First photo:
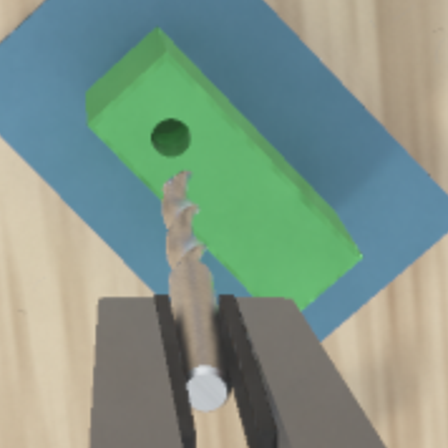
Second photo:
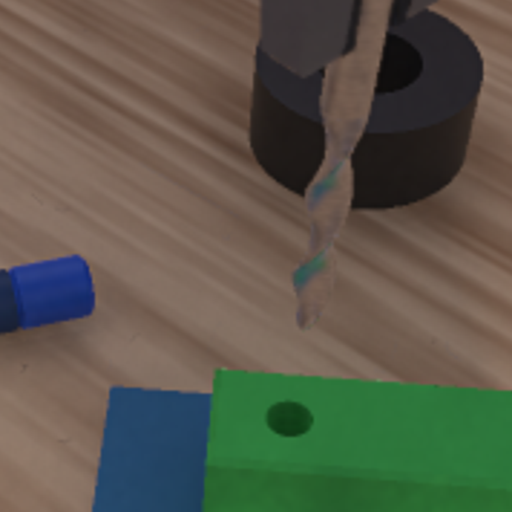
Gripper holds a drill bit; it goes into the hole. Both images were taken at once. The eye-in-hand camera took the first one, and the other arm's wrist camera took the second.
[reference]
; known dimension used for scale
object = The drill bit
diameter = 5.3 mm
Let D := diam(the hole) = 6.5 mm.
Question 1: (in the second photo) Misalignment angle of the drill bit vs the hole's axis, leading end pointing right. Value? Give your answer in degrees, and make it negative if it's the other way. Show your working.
Leading end at (306, 314)
30 mm back along its center line: (340, 130)
If it were straight, that would be at (332, 116)
The difference has a component of 9.7 px right
At about 9.27 px/mm, that's 9.7 / 9.27 = 1.0 mm
Its rear end leans asin(1.0 / 30) = 2° that way, so its leading end points left
Final answer: -2
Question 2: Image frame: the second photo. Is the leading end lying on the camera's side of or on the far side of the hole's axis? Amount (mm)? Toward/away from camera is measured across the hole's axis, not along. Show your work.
The second photo: leading end at (306, 314), hole at (289, 418)
The first photo: leading end at (177, 181), hole at (171, 138)
Let g be the gap along the axis, d the offset away from the second photo's camera, and s the offset to the right in the second photo
s ≈ 0.4 mm
In the second photo it looks 13.1 mm out along the axis: 0.67 g + 0.75 d = 13.1
In the first photo it looks -0.9 mm across the axis (right is positive): 0.92 d + 0.4 s = -0.9
Solving: g = 20.8 mm, d = -1.2 mm
Final answer: 1.2 mm to the camera's side
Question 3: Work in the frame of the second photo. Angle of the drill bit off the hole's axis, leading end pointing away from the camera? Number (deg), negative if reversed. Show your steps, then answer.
If it were straight, the drill bit would be seen about 46° from end-on
It's seen about 42° from end-on
Its rear end leans 46 - 42 = 4° towards the camera, so its leading end points away from the camera
Final answer: 4
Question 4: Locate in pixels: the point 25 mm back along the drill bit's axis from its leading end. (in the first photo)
(186, 251)
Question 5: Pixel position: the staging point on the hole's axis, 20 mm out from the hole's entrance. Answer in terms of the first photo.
(181, 173)
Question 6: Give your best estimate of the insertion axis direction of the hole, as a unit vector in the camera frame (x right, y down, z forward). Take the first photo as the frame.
[0.04, -0.15, 0.99]
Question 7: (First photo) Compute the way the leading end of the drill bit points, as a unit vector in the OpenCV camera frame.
[0.07, -0.22, 0.97]
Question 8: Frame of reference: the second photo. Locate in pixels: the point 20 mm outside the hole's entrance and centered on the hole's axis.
(303, 313)
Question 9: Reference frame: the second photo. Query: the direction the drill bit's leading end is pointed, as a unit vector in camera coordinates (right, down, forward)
[-0.01, 0.56, 0.83]
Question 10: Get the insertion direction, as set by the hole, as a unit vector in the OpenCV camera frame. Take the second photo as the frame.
[0.01, 0.62, 0.78]
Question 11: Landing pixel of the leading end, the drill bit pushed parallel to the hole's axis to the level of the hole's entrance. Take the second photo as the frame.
(291, 425)
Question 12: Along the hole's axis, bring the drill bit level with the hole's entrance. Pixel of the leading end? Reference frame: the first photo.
(167, 144)
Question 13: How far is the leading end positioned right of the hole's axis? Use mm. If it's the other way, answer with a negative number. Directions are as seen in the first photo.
-0.9
